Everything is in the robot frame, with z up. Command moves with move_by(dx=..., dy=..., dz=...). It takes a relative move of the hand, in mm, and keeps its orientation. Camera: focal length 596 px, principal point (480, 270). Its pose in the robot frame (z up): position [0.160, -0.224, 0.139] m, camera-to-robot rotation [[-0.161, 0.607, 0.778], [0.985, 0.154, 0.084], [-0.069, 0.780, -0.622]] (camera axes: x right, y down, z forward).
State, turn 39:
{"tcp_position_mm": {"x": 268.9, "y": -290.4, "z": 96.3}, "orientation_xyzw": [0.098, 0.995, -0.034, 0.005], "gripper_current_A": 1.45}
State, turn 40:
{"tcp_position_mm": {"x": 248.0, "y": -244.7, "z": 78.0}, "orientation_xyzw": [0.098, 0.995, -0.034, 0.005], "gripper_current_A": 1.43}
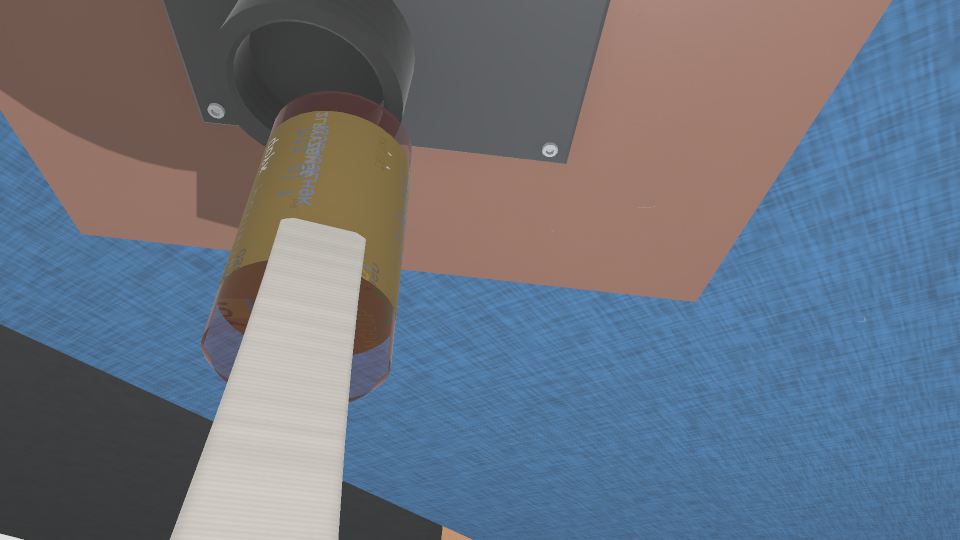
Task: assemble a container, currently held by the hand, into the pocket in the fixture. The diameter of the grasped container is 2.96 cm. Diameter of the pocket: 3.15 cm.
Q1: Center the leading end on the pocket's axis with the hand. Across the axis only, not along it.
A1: move_by(dx=-7.1, dy=-8.6, dz=0.0)

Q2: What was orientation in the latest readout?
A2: [0.098, 0.995, -0.034, 0.005]

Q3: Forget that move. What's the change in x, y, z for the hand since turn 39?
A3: {"x": -20.9, "y": 45.7, "z": -18.3}
